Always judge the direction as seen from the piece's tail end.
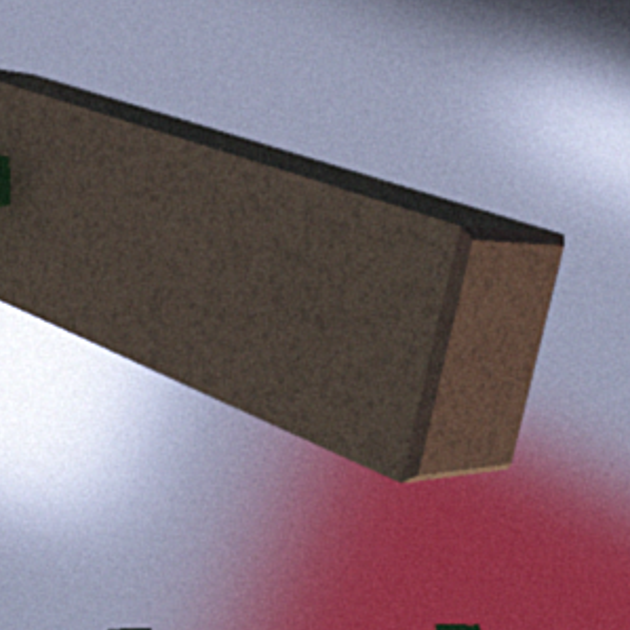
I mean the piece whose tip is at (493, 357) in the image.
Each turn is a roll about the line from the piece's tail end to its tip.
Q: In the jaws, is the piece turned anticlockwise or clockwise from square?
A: clockwise
